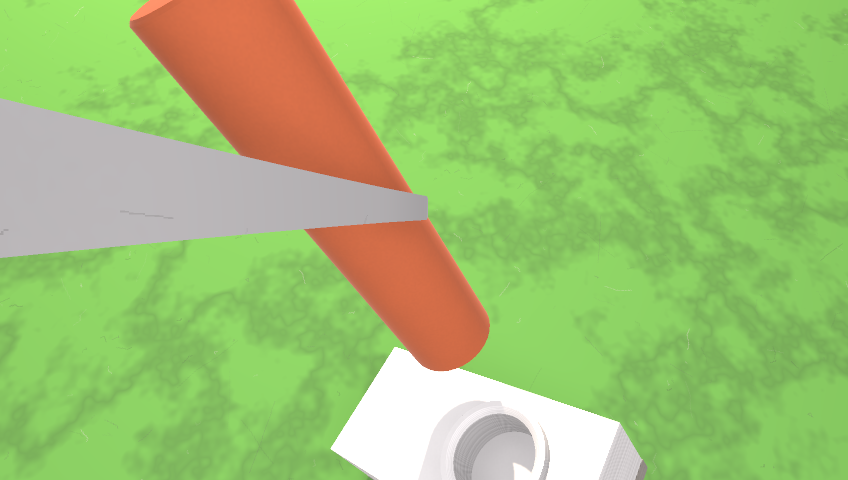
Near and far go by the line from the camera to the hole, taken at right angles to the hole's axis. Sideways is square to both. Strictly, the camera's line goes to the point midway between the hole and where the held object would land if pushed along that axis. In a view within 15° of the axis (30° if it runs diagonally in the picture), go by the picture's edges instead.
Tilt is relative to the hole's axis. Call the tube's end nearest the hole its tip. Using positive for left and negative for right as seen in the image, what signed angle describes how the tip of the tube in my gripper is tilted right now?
2°

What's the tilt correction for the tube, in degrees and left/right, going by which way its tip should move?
2° right

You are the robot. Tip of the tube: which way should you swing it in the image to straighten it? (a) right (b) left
a

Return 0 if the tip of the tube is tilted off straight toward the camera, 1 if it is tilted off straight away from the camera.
1

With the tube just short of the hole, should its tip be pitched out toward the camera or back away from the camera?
Out toward the camera

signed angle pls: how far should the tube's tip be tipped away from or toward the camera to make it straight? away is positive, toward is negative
-5°

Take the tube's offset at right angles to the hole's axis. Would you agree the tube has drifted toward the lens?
No

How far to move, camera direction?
27.0 mm toward the camera.
